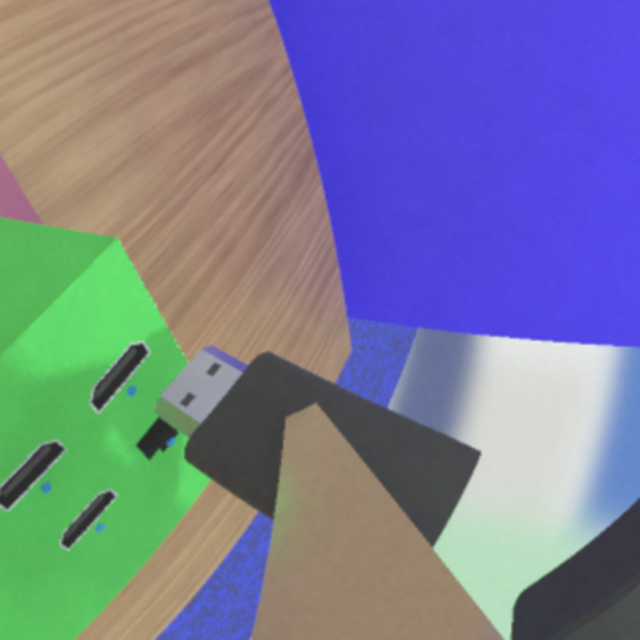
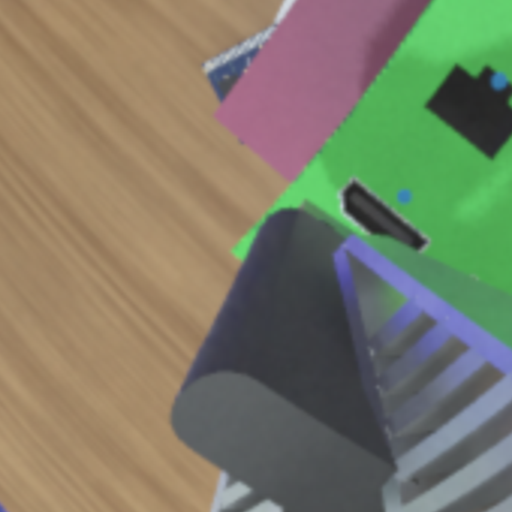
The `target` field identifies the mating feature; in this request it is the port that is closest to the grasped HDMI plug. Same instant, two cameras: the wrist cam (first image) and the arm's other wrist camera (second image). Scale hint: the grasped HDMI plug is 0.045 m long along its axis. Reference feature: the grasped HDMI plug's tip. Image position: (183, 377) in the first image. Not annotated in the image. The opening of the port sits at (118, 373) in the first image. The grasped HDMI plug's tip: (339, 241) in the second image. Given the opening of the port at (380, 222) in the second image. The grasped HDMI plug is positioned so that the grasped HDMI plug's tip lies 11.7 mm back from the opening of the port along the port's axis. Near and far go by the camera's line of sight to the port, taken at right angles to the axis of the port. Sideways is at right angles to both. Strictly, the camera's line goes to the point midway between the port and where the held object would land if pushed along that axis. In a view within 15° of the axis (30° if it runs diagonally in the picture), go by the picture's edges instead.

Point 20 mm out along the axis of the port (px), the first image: (212, 413)
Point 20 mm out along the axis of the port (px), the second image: (343, 291)
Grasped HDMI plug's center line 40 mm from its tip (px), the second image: (307, 426)
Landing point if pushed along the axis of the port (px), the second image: (360, 206)
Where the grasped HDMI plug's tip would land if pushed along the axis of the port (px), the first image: (132, 357)

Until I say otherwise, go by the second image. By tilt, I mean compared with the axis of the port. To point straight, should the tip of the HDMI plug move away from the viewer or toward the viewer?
toward

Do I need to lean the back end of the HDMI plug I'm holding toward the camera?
No.

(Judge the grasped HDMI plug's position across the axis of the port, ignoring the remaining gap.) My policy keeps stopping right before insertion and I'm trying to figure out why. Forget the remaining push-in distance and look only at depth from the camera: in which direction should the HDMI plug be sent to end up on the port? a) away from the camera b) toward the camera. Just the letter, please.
a

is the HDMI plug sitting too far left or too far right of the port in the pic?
too far left

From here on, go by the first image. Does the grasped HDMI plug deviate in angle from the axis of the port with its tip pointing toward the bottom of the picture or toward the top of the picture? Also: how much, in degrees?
Up, 11°
